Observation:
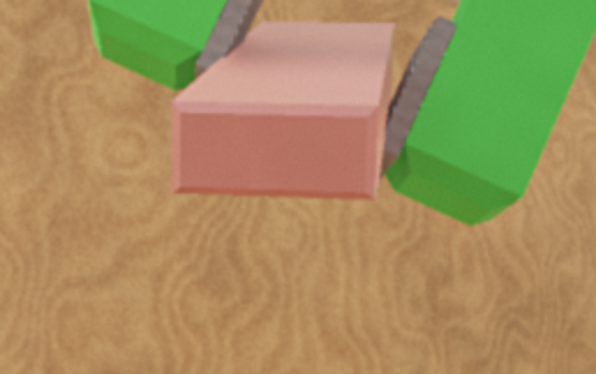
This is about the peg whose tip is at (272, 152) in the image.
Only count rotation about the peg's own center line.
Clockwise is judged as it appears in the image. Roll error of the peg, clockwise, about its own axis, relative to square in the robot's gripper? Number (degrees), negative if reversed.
-24
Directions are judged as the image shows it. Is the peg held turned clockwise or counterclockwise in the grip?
counterclockwise
